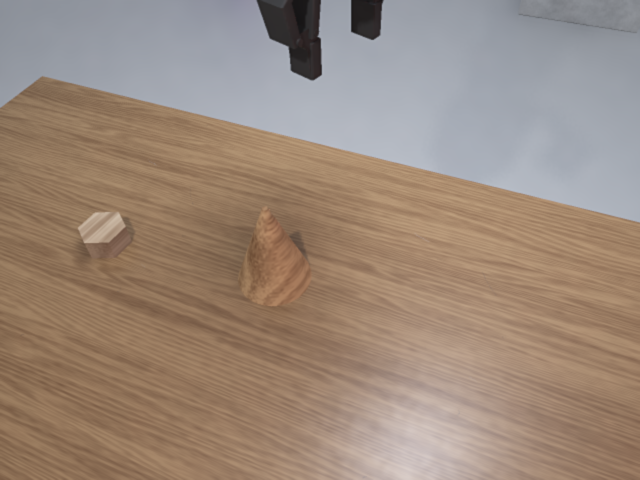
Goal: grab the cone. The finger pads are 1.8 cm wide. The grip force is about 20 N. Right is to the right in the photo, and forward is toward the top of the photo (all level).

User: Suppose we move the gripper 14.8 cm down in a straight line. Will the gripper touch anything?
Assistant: No.
